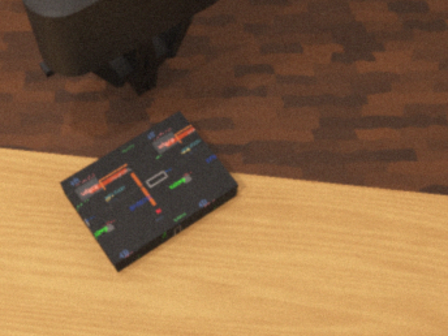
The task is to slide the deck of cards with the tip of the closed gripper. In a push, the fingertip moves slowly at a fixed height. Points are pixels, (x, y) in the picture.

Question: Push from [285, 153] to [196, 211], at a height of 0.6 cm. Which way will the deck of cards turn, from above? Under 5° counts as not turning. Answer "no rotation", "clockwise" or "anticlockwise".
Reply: clockwise
